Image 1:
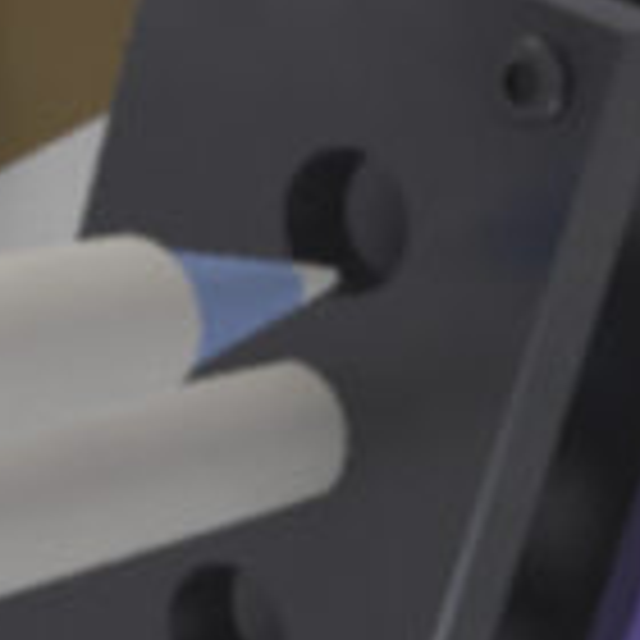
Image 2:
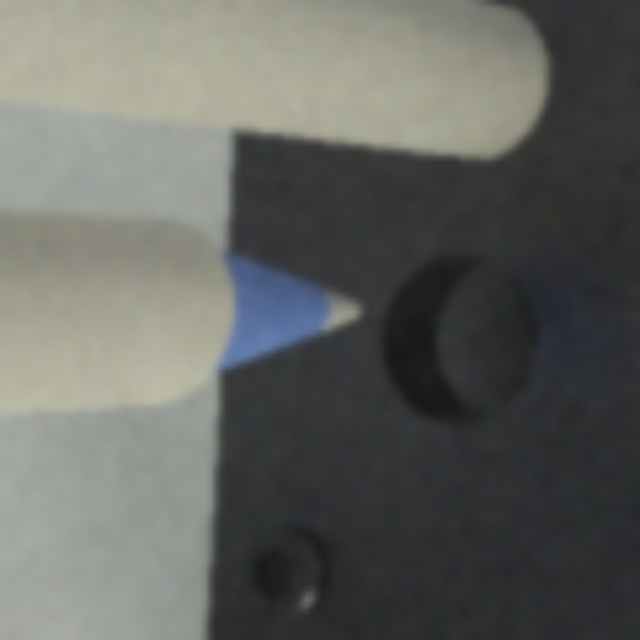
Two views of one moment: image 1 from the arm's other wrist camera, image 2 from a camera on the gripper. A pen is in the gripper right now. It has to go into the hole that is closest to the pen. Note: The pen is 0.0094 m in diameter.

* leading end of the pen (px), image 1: [330, 277]
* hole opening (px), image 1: [345, 222]
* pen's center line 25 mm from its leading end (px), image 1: [73, 332]
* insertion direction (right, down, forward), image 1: [0.43, -0.10, 0.90]
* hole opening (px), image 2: [459, 339]
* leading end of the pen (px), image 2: [353, 310]
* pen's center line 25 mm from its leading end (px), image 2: [94, 310]
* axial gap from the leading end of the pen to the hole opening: 6.1 mm
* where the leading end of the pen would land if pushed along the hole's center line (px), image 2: [401, 309]
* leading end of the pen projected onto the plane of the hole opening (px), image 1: [384, 267]
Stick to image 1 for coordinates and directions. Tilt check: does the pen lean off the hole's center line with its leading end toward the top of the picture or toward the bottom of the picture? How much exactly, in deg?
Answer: up, 1°
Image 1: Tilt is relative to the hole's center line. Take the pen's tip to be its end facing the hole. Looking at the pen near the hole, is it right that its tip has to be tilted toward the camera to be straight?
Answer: Yes
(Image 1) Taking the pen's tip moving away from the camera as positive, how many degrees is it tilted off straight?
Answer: 2°
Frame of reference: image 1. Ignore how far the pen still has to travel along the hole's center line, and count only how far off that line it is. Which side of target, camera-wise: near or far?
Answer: Near.
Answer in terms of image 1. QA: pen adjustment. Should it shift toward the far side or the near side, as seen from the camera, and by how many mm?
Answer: Far side, 2.5 mm
